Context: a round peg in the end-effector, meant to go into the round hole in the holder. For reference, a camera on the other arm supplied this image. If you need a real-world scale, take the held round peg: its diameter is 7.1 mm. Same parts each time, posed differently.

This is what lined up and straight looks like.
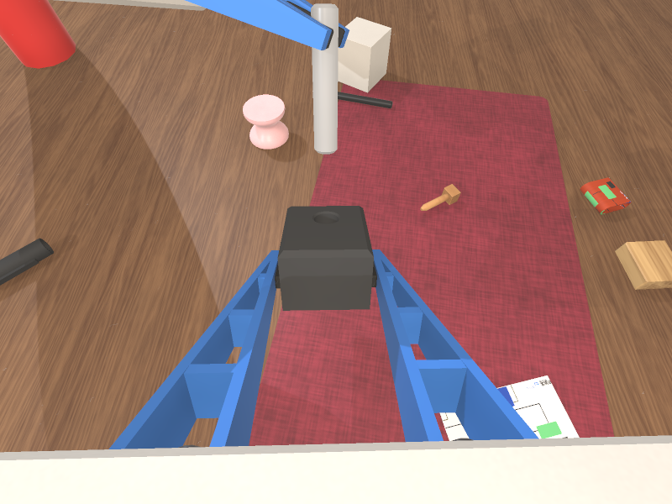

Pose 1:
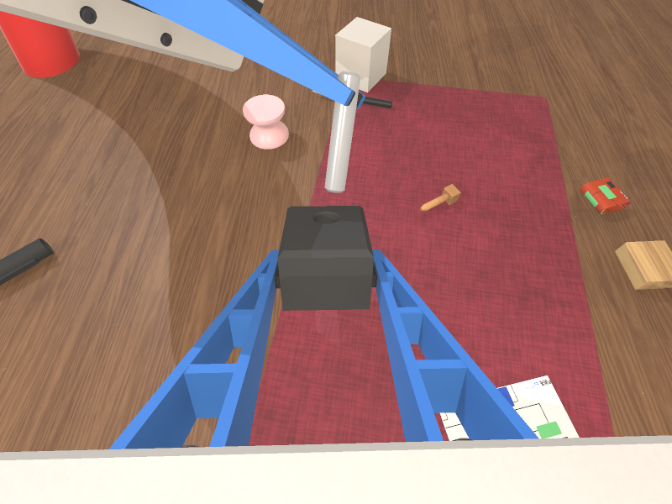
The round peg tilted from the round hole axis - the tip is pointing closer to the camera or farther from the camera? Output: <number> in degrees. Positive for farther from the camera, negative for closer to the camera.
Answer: -11
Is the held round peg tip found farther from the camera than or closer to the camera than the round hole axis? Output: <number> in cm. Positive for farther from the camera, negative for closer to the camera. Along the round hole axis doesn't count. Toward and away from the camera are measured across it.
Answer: 0.69
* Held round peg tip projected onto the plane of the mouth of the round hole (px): (334, 208)

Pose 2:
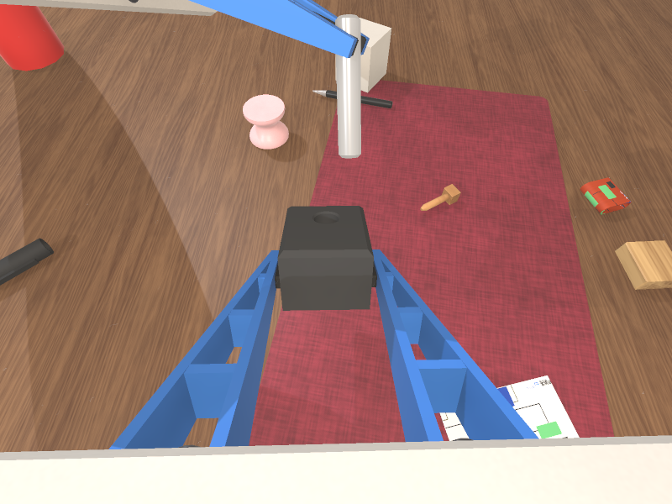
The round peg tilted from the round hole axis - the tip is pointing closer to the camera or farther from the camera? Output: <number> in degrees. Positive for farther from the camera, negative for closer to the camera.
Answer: -10
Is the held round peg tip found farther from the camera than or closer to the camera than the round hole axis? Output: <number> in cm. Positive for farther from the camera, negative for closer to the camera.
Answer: 0.05
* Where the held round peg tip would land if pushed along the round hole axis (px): (348, 216)

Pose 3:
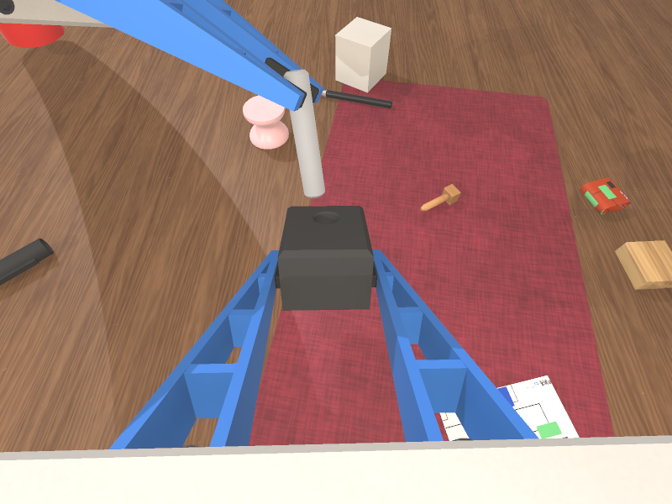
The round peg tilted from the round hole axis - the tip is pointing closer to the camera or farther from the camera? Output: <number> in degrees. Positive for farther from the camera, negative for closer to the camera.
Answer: -1
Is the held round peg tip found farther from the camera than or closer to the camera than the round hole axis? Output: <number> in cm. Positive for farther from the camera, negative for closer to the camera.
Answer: 0.14
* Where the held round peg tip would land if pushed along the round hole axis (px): (315, 215)

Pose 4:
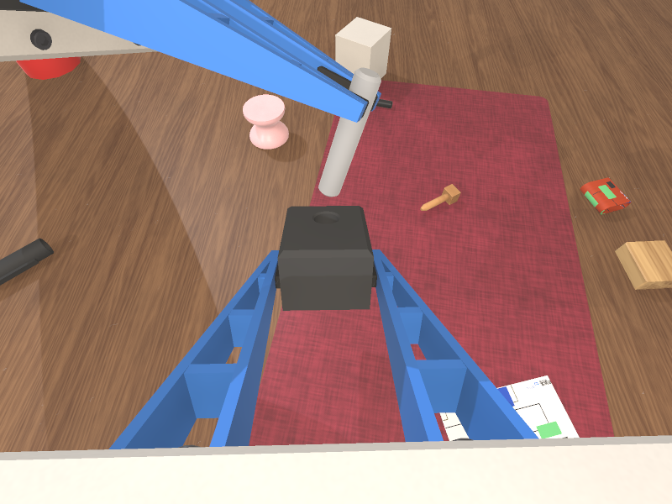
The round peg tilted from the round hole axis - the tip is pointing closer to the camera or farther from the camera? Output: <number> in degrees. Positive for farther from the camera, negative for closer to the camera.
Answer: 14
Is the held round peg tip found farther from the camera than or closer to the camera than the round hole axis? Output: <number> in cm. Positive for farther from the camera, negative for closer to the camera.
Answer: -0.33
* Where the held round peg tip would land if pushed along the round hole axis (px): (328, 221)
